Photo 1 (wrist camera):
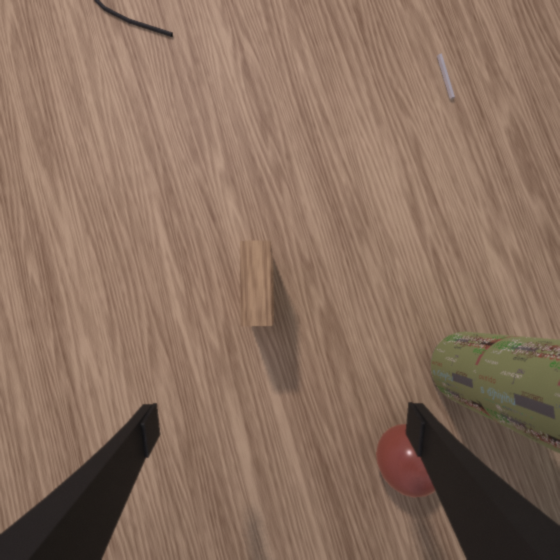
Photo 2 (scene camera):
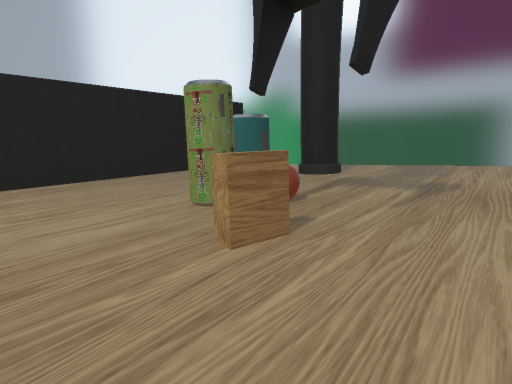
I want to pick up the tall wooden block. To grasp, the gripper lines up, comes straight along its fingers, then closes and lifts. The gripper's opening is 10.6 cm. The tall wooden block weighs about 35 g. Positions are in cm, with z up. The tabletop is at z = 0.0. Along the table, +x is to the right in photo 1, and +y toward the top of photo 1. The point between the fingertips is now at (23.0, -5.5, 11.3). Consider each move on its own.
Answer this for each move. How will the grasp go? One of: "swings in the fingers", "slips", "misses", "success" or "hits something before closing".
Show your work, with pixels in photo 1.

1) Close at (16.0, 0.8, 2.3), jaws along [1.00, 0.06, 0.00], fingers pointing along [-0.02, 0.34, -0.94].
Open fingertips: (111, 292) and (259, 283)
Their height above the table: 2.3 cm
Way in: a finger hits the tall wooden block at (257, 313).
Answer: hits something before closing

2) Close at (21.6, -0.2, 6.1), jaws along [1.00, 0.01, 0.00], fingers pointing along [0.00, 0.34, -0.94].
Open fingertips: (172, 302) and (348, 299)
Their height above the table: 6.1 cm
Way in: clear.
The fingers overlap it by 0.3 cm from their tips.
Width at the pads: 1.8 cm
Once gripped, the pads press on it head-on.
Weight: about 35 g
Center of mass: (259, 287)
The pads can hold that.
Answer: success

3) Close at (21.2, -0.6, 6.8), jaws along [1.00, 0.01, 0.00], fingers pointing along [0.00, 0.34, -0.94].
Open fingertips: (161, 306) and (344, 304)
Their height above the table: 6.8 cm
Way in: clear.
Between the pads: nothing. They close 0.5 cm short of it.
Answer: misses

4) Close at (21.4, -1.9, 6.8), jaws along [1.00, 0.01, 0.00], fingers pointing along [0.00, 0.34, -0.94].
Open fingertips: (162, 329) and (347, 328)
Their height above the table: 6.8 cm
Way in: clear.
Between the pads: nothing. They close 0.7 cm short of it.
Answer: misses
